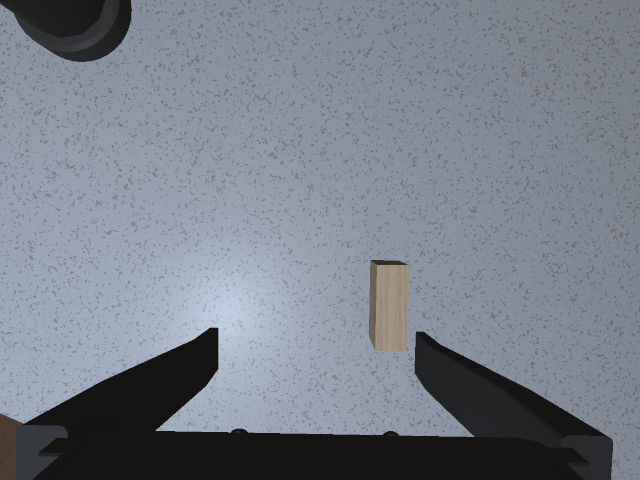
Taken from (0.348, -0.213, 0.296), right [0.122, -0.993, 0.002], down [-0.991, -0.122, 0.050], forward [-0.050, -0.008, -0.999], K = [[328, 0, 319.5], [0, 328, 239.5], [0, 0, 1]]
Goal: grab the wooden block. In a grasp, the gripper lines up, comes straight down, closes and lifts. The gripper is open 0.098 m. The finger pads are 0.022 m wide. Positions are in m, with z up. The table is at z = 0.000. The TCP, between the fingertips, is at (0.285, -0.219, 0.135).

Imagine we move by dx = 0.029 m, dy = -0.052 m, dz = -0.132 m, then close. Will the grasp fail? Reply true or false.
false

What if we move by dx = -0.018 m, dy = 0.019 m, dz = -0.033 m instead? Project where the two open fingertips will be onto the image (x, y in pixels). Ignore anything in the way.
(200, 353) and (363, 356)

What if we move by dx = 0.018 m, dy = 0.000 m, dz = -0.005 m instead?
(225, 309) and (417, 313)

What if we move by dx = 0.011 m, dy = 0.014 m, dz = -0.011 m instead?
(200, 318) and (385, 322)

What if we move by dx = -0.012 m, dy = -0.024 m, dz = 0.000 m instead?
(263, 377) and (459, 381)
